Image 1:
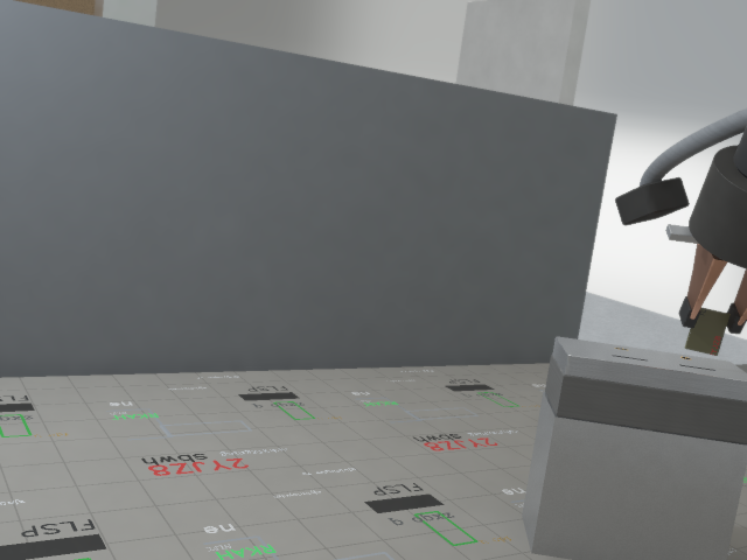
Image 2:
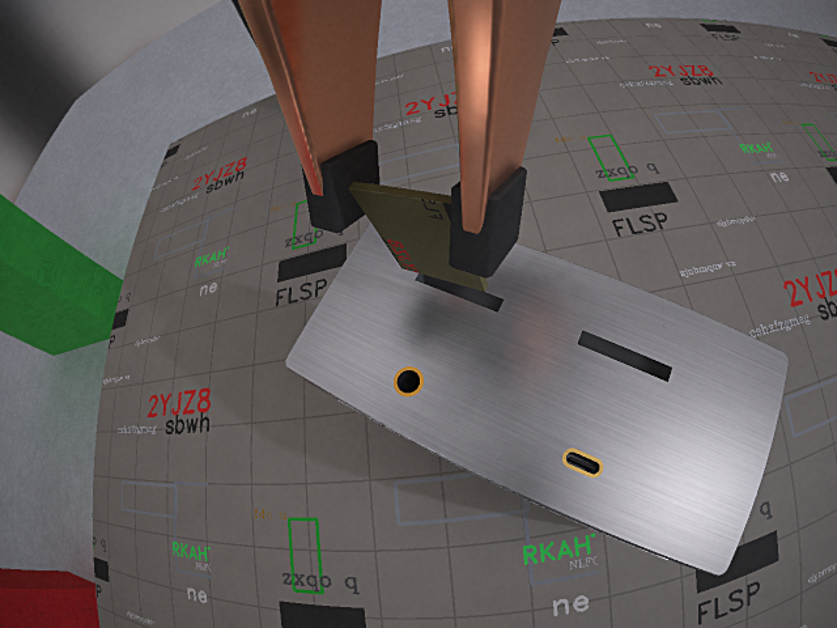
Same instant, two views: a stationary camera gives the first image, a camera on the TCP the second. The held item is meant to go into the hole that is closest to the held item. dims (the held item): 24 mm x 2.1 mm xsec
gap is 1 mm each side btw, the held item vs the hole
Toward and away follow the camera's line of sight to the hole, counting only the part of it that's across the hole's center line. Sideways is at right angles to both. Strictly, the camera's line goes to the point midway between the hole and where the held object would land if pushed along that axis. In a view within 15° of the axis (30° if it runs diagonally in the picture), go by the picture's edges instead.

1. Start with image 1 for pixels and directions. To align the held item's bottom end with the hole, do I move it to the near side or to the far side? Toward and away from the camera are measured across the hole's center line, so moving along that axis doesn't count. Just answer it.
Near side

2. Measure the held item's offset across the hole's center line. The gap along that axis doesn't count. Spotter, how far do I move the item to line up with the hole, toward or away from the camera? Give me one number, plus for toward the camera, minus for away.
+2.8 mm

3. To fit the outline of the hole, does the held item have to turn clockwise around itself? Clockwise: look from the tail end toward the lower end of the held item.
Yes

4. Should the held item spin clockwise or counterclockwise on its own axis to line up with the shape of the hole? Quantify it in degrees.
Clockwise, 2°

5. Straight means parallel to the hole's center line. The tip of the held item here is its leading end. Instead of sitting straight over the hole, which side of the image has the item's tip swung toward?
Left

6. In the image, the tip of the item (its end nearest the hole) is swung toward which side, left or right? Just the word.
left
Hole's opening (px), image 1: (697, 367)
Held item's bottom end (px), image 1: (700, 352)
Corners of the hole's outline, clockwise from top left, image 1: (678, 364), (714, 369), (716, 371), (680, 365)
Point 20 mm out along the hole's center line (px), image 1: (703, 341)
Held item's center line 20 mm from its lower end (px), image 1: (708, 325)
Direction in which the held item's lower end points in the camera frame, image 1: [-0.22, 0.96, 0.17]
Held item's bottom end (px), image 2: (443, 276)
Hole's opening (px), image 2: (458, 289)
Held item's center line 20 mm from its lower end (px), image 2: (418, 228)
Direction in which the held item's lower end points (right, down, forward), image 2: [0.33, 0.42, 0.84]
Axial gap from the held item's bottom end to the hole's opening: 11.2 mm
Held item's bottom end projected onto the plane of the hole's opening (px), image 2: (450, 295)
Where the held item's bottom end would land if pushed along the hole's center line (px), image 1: (697, 367)
